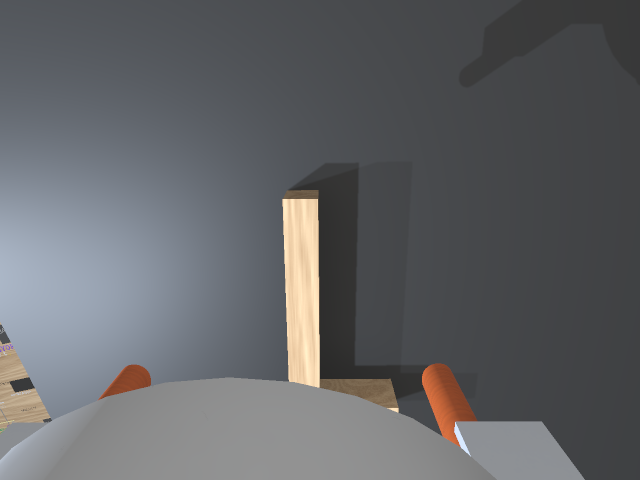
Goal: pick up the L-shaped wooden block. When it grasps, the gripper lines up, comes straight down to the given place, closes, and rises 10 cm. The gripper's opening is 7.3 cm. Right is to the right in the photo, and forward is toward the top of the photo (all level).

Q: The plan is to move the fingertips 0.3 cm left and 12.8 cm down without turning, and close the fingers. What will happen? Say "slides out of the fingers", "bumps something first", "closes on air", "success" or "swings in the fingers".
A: success

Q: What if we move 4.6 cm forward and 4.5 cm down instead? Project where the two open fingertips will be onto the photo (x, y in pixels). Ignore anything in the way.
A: [189, 183] and [399, 182]

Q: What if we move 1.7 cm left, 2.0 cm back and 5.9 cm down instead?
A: [173, 333] and [343, 333]

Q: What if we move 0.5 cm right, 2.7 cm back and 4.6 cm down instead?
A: [218, 365] and [400, 365]

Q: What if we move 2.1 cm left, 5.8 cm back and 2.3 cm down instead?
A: [139, 476] and [337, 476]
